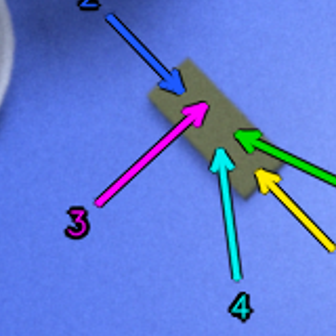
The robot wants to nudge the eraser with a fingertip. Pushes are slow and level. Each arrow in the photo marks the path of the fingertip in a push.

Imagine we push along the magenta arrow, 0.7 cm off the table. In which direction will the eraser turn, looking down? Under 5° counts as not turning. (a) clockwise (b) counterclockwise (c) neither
a
